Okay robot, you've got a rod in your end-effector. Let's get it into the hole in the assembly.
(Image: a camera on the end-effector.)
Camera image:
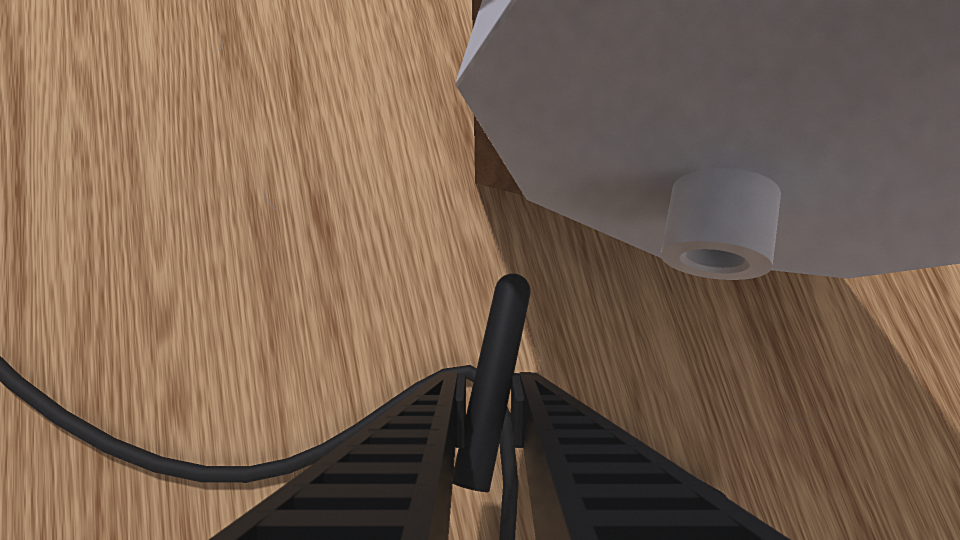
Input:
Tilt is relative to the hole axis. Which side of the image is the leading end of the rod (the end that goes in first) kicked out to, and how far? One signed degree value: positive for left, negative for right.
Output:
2.0°

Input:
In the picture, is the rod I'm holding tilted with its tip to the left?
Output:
Yes

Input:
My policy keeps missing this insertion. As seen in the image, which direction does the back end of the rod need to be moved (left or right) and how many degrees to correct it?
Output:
Left, 2.0 degrees

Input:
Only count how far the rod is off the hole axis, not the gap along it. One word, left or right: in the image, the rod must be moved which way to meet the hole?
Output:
right

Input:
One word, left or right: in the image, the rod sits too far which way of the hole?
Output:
left

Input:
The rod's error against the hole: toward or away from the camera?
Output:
Away
